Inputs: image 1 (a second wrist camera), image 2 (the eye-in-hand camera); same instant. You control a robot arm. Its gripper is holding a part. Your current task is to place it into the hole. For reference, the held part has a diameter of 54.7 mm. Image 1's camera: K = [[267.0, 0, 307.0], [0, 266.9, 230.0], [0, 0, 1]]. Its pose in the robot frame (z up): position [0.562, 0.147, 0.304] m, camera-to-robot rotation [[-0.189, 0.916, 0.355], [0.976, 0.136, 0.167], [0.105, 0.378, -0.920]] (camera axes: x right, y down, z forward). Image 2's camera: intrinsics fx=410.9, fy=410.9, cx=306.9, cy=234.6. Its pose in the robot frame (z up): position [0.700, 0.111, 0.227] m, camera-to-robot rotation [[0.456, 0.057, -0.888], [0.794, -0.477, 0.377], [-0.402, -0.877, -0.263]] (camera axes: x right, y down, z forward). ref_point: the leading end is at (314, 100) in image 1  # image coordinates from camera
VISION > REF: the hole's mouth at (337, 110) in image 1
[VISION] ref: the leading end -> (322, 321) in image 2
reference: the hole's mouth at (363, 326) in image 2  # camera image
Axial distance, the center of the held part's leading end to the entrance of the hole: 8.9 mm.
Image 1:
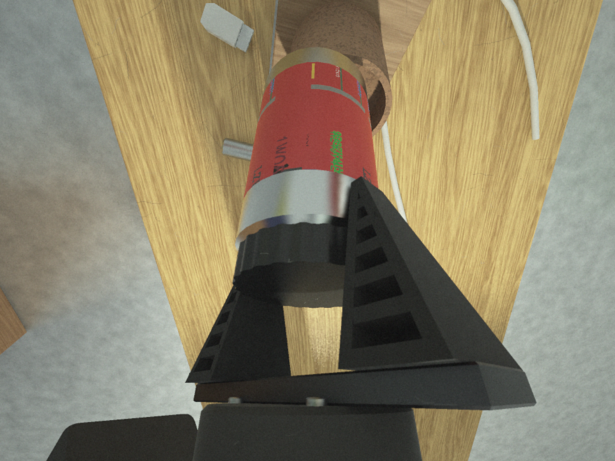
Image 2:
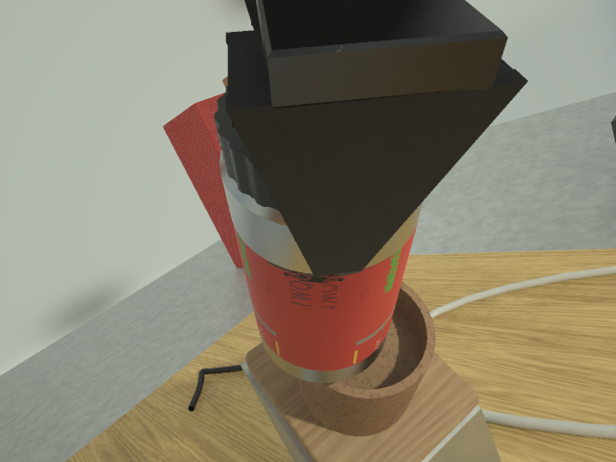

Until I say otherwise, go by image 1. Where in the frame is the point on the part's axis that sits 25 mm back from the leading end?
(313, 131)
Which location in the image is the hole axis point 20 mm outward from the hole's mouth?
(337, 133)
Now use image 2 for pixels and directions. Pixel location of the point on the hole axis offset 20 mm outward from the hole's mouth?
(367, 303)
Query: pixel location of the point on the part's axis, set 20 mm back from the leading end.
(323, 296)
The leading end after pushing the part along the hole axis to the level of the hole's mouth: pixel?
(322, 331)
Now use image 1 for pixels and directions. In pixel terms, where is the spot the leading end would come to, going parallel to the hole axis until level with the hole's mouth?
(315, 89)
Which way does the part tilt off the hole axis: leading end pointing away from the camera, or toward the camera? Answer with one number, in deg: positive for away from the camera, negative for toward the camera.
0
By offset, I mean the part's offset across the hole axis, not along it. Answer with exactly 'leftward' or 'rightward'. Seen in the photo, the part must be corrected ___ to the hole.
rightward
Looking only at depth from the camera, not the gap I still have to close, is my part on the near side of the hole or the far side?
It's on the near side.
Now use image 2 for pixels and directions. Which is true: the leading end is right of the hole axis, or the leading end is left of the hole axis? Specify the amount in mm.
18 mm left
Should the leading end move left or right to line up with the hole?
Right
